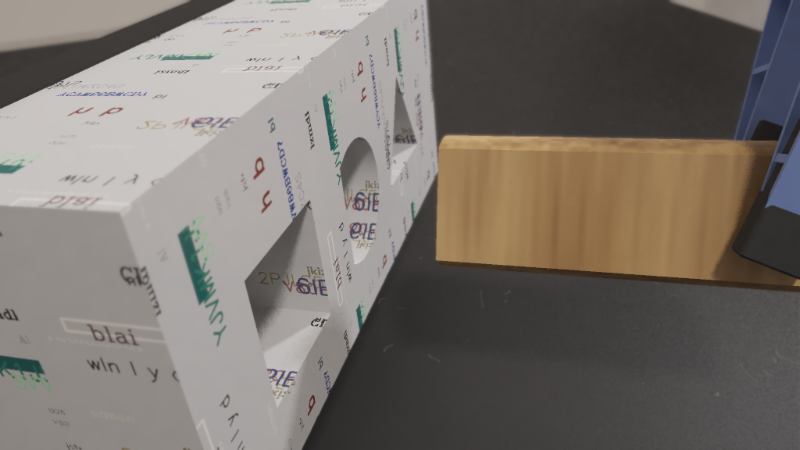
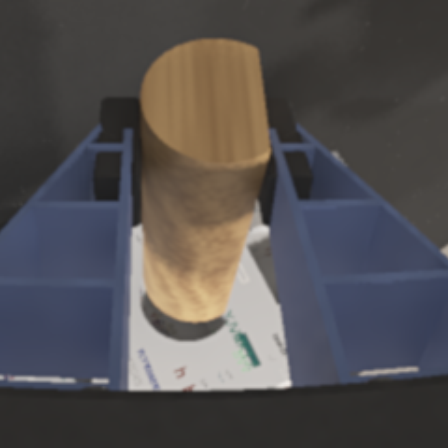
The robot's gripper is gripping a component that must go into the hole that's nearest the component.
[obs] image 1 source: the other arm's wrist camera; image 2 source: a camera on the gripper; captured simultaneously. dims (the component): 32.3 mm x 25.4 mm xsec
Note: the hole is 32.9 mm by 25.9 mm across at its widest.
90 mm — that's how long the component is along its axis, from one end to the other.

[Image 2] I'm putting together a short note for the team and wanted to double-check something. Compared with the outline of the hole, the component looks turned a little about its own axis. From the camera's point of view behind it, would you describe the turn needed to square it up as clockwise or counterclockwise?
Counterclockwise
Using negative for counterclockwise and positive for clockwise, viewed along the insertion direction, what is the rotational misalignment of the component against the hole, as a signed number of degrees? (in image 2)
+22°
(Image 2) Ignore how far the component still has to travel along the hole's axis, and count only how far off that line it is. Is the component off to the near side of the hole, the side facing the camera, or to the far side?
near
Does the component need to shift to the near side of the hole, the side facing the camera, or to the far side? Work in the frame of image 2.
far
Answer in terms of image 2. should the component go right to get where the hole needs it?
no
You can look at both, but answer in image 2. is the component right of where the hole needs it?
yes
